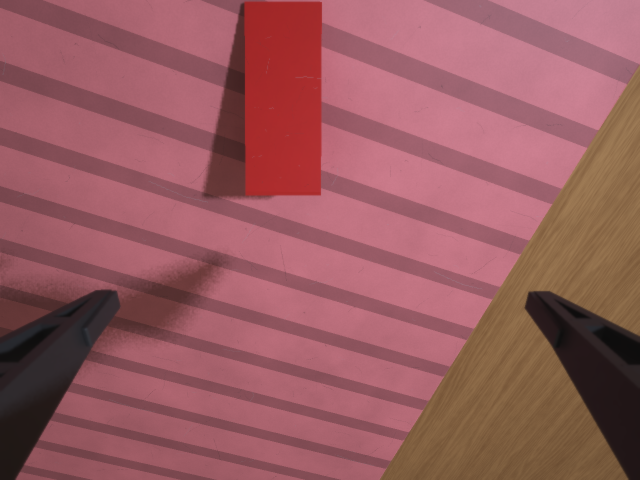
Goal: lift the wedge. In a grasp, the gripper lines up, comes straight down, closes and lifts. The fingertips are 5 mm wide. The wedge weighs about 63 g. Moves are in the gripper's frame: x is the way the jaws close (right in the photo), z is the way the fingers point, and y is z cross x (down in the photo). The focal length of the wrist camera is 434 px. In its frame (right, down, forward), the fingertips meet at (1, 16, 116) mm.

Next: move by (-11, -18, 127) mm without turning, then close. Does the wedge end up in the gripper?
Yes

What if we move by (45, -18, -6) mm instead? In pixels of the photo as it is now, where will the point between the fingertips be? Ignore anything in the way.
(512, 247)

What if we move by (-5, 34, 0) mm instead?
(305, 392)

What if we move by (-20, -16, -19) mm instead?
(228, 285)

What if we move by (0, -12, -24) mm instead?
(322, 314)
